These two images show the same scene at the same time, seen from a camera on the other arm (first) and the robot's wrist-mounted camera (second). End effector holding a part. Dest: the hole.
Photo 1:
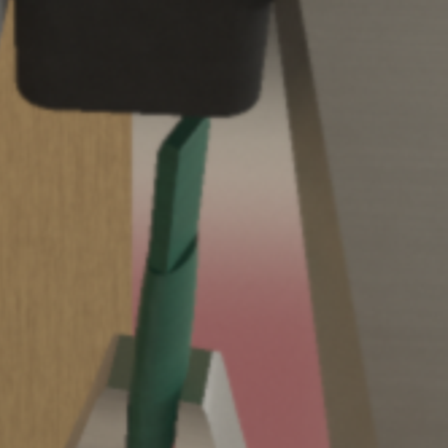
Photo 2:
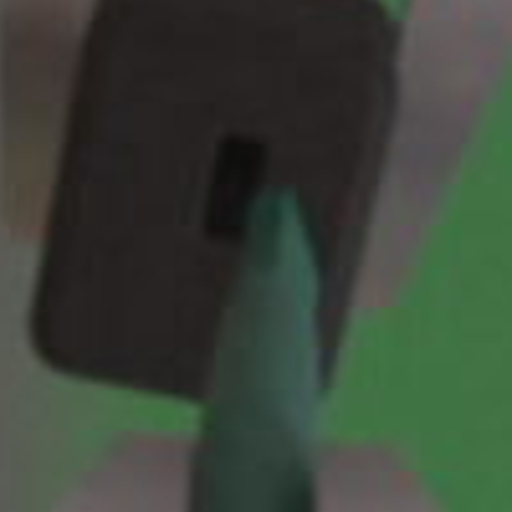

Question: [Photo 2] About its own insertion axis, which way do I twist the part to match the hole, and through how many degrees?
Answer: Clockwise, through 29 degrees.
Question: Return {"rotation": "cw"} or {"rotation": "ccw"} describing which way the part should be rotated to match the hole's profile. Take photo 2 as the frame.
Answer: {"rotation": "cw"}
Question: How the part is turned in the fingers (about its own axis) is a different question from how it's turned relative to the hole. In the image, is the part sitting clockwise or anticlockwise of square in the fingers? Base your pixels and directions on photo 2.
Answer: anticlockwise
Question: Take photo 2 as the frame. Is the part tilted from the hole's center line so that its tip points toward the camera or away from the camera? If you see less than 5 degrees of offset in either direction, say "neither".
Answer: neither
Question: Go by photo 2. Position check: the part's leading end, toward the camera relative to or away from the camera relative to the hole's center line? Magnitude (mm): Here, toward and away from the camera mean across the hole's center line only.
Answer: 0 mm
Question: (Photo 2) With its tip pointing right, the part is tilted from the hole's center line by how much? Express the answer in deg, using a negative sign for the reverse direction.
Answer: +1
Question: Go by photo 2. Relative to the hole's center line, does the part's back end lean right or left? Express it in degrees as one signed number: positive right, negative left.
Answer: -1
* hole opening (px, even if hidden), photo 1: [152, 41]
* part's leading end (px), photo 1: [184, 128]
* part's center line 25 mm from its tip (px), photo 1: [167, 296]
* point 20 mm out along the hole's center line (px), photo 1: [144, 191]
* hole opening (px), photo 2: [232, 190]
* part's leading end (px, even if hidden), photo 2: [285, 235]
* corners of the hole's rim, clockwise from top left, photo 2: [219, 131], [269, 142], [245, 248], [196, 238]
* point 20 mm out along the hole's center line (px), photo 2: [220, 289]
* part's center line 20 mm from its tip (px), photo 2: [272, 345]
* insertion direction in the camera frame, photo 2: [0.03, -0.39, 0.92]
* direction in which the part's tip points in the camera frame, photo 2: [0.04, -0.39, 0.92]
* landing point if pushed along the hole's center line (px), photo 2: [288, 188]
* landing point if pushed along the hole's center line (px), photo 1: [190, 49]
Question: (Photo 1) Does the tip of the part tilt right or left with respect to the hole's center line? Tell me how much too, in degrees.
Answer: 1 degree right
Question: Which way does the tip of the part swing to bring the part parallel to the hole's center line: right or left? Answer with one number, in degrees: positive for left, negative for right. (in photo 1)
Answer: +1
